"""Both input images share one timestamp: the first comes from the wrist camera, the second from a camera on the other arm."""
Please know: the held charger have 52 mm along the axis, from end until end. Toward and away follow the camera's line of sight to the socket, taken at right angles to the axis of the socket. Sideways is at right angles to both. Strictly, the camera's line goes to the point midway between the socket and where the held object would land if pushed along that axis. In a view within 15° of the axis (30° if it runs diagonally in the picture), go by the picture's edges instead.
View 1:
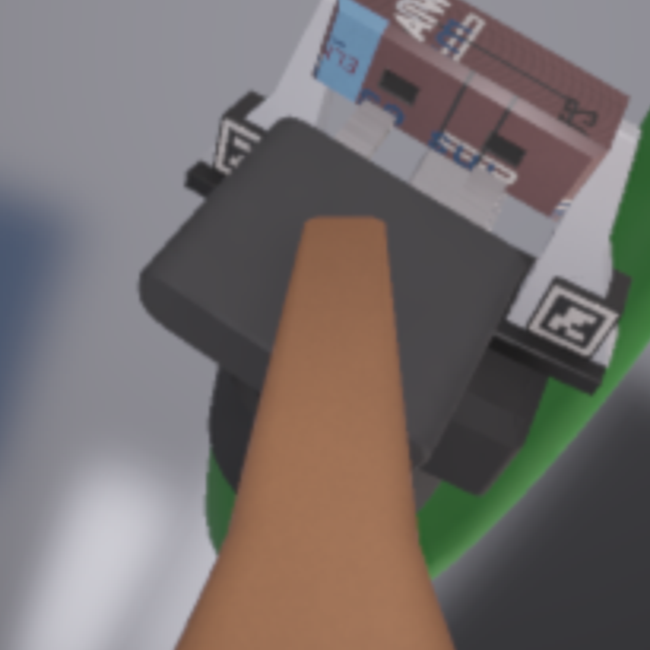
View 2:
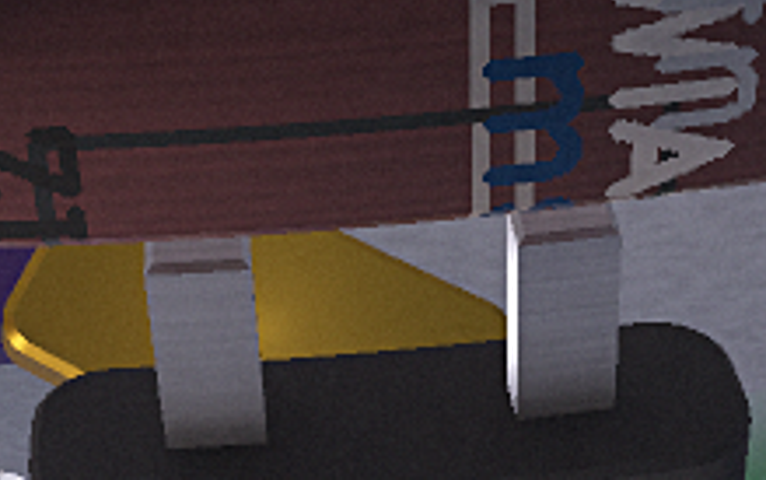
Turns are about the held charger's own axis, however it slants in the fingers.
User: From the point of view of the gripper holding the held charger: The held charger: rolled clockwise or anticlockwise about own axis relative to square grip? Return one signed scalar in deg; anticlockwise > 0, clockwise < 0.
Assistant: -18.2

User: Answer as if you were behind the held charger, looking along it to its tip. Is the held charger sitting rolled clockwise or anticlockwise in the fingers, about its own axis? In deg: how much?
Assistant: clockwise, 18.2°

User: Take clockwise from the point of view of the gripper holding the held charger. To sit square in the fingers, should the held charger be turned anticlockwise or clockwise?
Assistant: anticlockwise

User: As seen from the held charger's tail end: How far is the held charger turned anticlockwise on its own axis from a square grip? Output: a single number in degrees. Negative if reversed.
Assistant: -18.2
